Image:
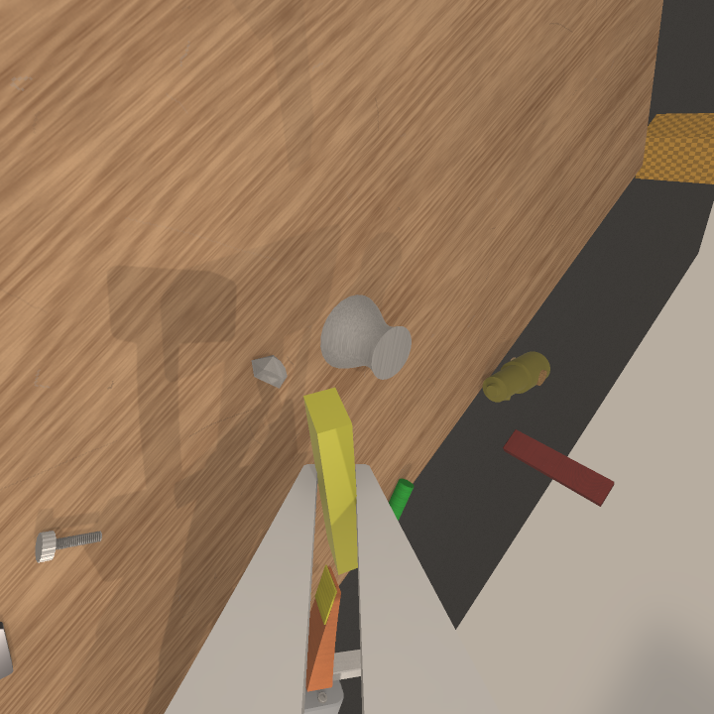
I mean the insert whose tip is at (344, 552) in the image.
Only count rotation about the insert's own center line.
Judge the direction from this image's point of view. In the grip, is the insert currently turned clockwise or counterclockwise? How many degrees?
Counterclockwise, 18 deg
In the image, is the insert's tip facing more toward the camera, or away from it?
Away
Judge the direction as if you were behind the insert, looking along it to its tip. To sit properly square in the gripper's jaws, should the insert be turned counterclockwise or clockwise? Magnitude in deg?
Clockwise, 18 deg
